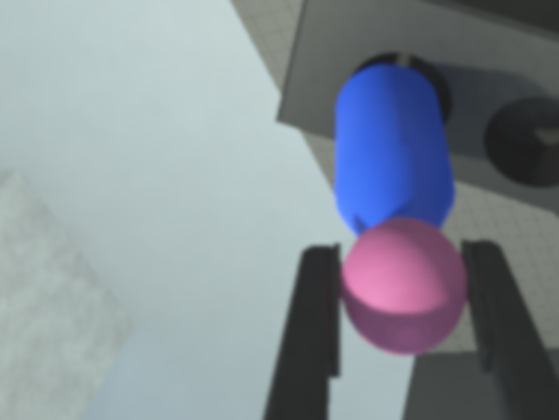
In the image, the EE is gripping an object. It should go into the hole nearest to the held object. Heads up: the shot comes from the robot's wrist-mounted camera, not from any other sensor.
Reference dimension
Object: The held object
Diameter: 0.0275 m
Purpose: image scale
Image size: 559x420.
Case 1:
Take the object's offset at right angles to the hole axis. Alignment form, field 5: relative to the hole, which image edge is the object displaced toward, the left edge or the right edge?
Left edge
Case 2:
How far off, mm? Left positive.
2 mm
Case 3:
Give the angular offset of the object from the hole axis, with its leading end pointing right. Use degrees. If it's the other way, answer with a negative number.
-13
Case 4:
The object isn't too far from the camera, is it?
Yes, it is.
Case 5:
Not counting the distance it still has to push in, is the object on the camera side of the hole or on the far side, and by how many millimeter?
On the far side, 1 mm.
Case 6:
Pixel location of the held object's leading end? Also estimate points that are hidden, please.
(387, 107)
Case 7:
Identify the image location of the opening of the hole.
(399, 99)
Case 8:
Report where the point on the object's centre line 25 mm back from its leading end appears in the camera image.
(392, 164)
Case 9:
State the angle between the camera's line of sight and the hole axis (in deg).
33
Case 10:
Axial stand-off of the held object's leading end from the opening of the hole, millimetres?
4 mm
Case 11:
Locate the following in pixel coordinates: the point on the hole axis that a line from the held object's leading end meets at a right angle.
(397, 106)
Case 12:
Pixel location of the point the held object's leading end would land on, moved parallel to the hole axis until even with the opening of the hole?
(389, 100)
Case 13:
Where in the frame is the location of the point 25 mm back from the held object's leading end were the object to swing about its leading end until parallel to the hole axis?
(369, 162)
